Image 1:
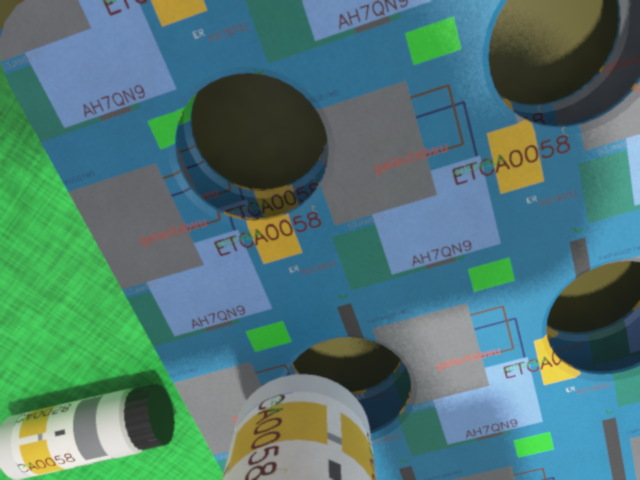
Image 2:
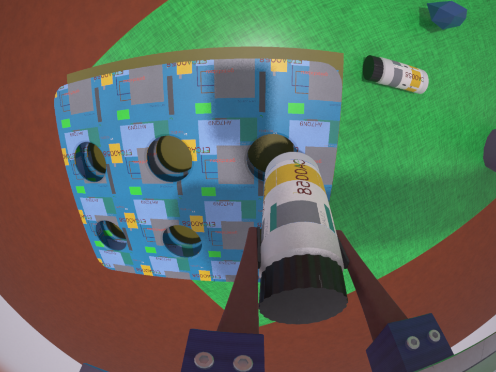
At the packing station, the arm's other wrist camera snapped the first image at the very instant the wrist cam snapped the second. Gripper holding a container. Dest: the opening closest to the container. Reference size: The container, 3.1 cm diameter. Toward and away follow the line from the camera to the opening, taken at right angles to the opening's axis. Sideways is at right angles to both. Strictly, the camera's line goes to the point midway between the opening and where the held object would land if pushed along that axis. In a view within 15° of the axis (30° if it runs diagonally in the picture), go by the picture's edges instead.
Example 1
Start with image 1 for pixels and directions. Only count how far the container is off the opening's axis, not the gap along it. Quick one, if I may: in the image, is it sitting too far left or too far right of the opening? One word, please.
left
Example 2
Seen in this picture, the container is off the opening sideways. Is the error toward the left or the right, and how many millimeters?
Toward the left, 10.9 mm
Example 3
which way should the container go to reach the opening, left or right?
right
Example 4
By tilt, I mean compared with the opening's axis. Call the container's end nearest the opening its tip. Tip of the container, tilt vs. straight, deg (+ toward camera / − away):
-12°
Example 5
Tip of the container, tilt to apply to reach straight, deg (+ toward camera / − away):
12°
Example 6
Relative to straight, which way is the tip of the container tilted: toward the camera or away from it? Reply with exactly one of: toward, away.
away
